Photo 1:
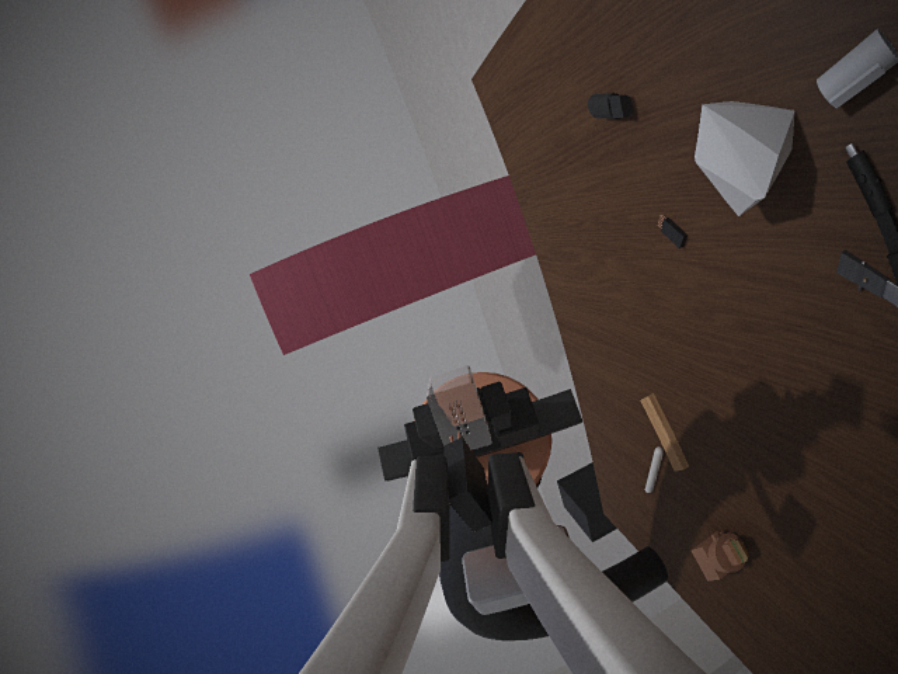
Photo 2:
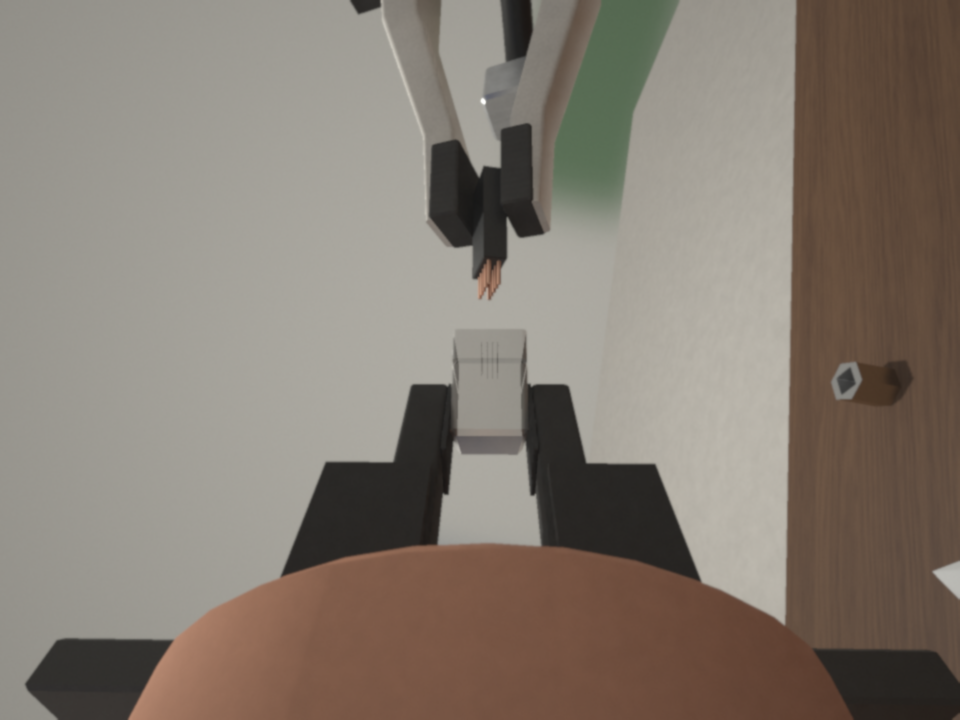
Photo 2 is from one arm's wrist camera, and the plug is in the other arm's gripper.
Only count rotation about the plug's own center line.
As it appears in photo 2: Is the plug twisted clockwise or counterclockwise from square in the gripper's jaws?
Clockwise
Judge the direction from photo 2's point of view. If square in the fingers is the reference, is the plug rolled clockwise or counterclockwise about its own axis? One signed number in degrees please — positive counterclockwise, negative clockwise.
-31
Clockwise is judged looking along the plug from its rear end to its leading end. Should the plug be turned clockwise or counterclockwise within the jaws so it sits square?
Clockwise
